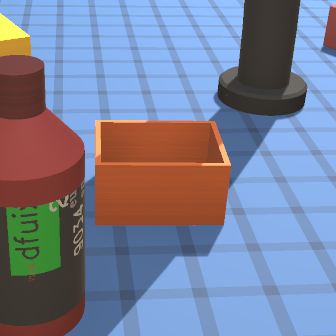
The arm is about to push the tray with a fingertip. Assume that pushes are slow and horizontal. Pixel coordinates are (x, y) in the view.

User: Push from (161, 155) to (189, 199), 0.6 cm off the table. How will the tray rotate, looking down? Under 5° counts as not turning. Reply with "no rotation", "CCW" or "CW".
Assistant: CW
